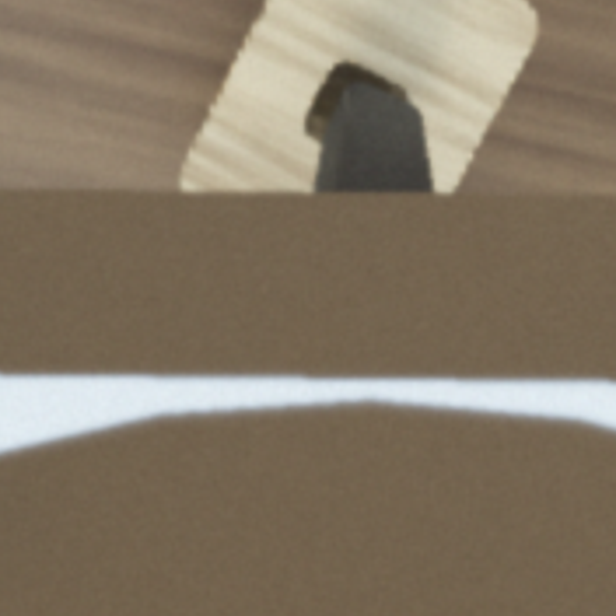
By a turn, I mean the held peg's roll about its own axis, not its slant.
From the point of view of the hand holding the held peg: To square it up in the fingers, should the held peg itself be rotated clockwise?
no

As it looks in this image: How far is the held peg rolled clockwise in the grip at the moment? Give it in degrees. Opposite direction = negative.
24.3
